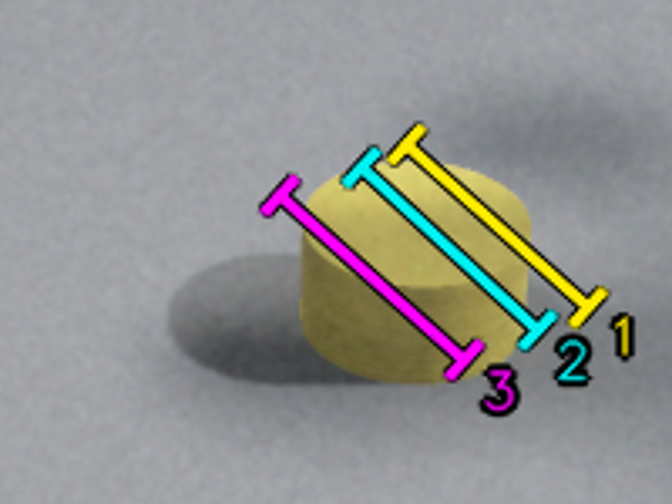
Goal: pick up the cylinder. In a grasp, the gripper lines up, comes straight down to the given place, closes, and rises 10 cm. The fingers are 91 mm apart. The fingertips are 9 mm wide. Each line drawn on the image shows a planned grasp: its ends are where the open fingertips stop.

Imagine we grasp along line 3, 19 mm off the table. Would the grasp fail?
No
